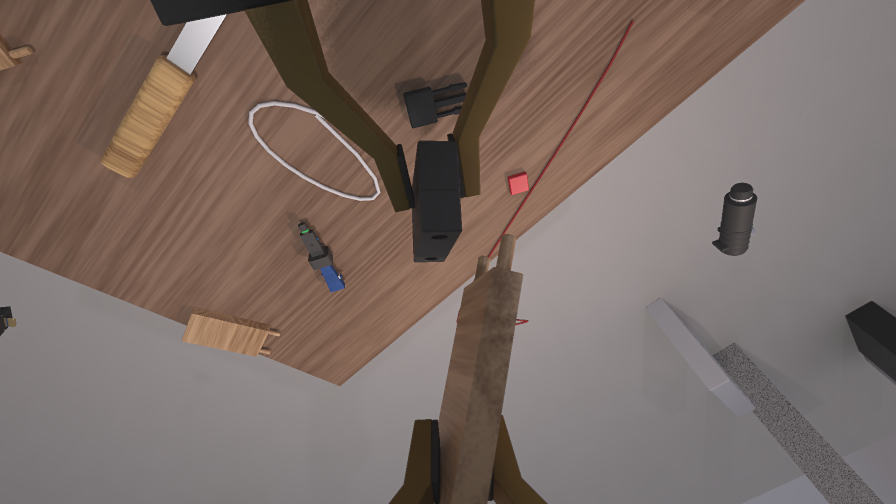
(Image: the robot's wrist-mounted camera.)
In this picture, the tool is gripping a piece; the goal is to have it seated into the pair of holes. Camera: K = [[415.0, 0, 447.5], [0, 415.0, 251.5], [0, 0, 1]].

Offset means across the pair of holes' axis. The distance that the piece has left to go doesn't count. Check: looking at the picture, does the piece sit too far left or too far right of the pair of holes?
Too far right

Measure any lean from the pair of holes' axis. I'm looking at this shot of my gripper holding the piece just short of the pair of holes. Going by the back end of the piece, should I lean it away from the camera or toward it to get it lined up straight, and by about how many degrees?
Away from the camera, 2°

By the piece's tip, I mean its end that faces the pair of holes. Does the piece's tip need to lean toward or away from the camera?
It needs to lean toward the camera.

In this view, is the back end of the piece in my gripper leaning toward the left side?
Yes
